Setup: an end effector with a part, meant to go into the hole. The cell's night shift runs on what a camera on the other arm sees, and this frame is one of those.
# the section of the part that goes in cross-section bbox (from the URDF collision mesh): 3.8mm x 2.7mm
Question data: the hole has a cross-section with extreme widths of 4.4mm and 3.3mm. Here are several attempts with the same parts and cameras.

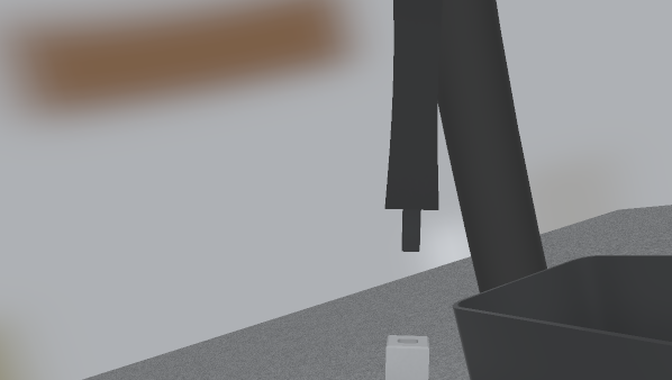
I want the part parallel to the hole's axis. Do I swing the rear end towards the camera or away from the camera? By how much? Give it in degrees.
0°

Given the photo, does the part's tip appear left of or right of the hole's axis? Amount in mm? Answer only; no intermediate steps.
0.0 mm
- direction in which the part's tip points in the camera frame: [-0.03, 0.98, 0.19]
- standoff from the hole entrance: 19.8 mm

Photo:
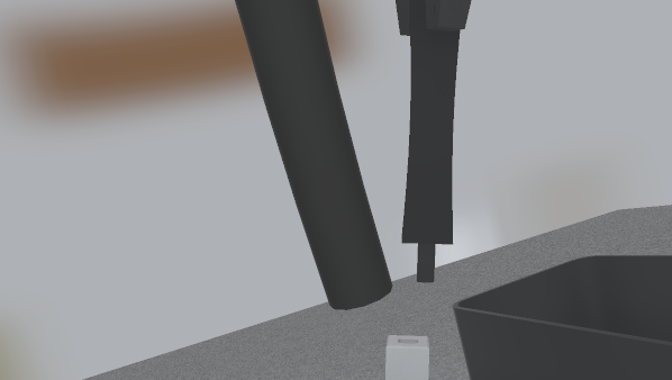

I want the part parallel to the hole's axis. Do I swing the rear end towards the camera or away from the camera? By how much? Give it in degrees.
away, 3°

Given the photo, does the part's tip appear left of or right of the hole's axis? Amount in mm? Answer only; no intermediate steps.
right, 3.4 mm
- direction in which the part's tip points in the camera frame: [-0.03, 0.97, 0.23]
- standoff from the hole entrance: 12.4 mm

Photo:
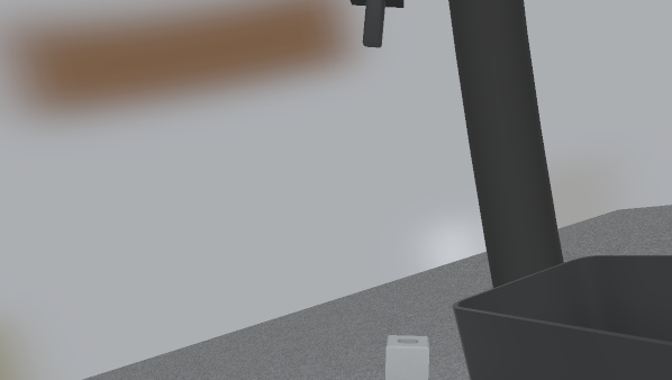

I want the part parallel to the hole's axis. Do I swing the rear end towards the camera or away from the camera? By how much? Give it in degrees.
towards, 7°

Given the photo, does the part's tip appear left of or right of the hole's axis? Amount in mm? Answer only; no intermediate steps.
left, 9.0 mm
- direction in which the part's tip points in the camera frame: [-0.09, 0.99, 0.06]
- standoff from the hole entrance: 61.8 mm

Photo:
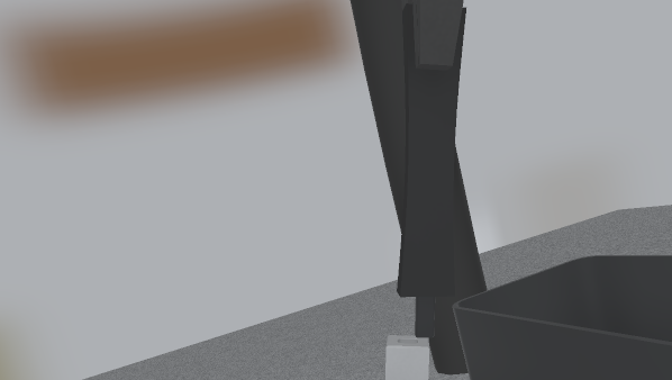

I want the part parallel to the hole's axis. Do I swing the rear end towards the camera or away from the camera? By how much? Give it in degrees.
0°

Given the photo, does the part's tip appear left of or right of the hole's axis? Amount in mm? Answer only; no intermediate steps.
right, 3.4 mm
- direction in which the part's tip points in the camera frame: [-0.02, 0.98, 0.19]
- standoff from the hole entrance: 3.3 mm

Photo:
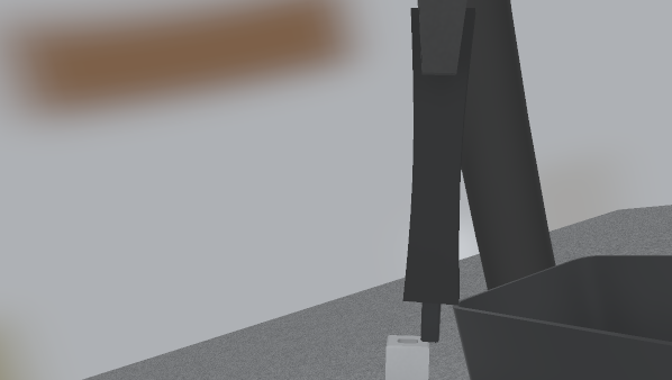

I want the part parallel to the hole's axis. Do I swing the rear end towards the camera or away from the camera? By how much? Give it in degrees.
away, 5°

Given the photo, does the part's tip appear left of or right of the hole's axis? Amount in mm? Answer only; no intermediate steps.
right, 4.7 mm
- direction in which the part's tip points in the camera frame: [-0.03, 0.96, 0.27]
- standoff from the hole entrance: 2.1 mm

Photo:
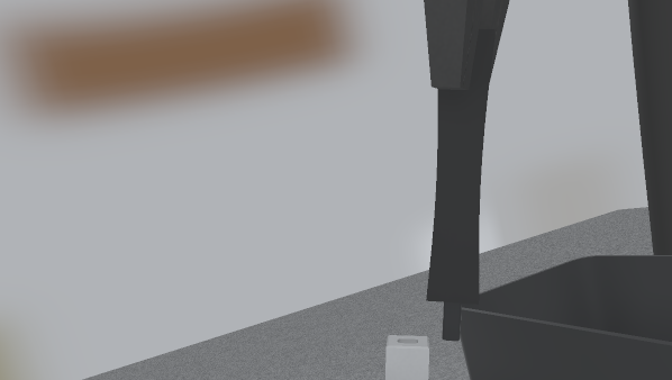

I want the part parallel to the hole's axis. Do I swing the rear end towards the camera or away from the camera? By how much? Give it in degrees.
away, 2°

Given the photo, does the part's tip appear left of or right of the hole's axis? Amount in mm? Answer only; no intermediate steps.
right, 9.4 mm
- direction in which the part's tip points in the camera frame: [-0.03, 0.98, 0.21]
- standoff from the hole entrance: 0.7 mm

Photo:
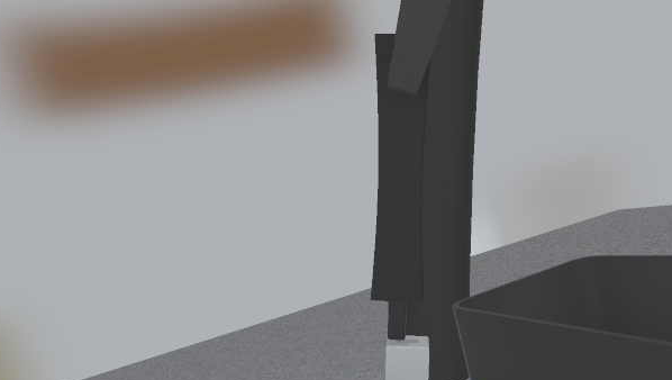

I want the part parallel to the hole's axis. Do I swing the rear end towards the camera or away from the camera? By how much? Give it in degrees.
0°

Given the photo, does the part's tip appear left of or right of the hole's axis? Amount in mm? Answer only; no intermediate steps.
left, 2.5 mm
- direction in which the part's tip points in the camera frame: [-0.03, 0.98, 0.19]
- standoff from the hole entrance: 0.2 mm

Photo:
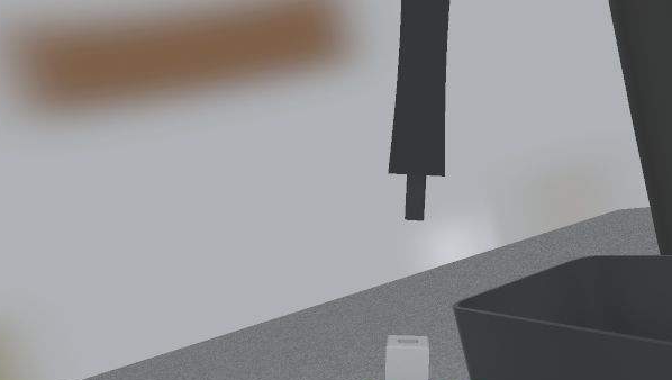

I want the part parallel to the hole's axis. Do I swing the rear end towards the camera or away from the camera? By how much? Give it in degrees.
0°

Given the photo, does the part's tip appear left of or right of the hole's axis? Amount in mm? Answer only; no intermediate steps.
right, 0.6 mm
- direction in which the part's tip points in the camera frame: [-0.05, 0.98, 0.18]
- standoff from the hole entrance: 26.9 mm
